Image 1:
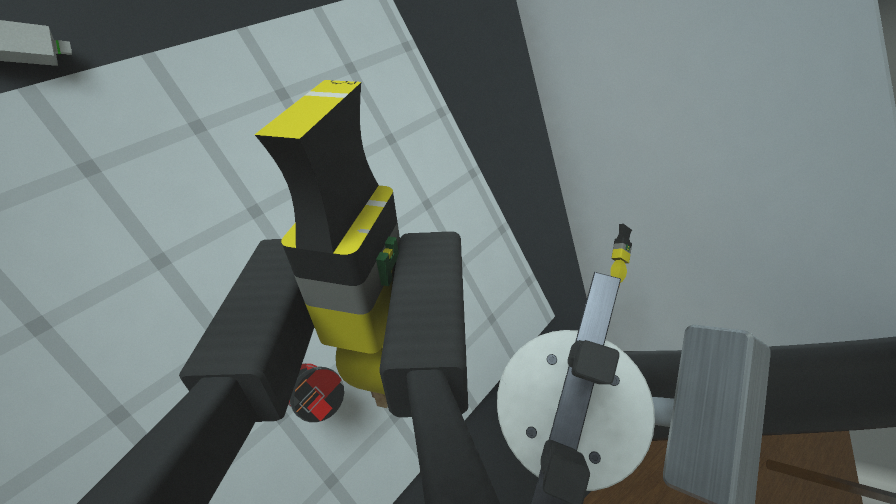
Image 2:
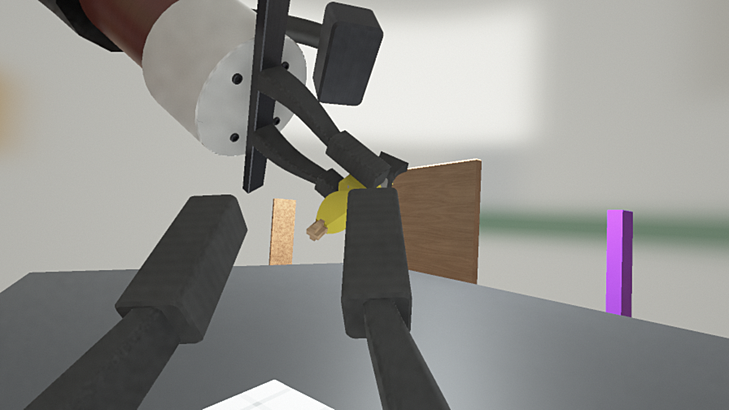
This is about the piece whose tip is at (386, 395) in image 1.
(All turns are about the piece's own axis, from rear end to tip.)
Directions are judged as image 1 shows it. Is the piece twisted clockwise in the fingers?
Yes

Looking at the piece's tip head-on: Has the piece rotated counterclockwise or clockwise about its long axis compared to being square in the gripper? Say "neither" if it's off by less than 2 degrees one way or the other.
Counterclockwise

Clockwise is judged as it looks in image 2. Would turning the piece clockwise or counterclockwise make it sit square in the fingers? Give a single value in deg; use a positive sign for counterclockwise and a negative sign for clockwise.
-14

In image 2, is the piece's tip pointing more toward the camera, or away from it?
Toward
